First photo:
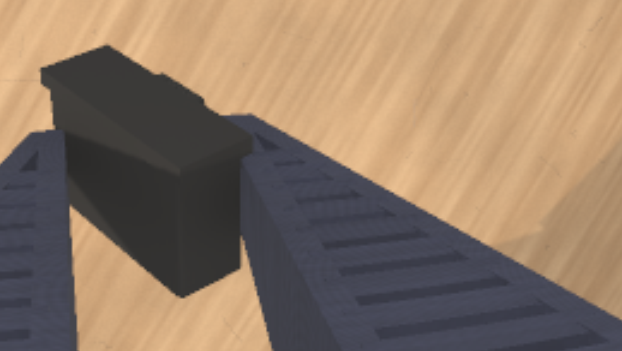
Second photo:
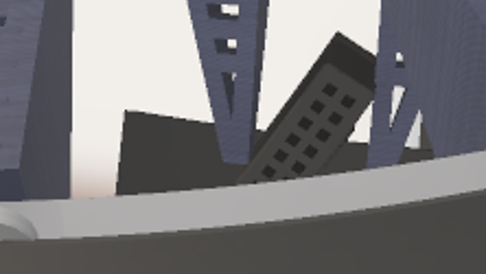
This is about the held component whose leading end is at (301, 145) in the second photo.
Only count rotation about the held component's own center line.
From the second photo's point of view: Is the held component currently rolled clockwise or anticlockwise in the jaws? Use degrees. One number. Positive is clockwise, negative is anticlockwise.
+30
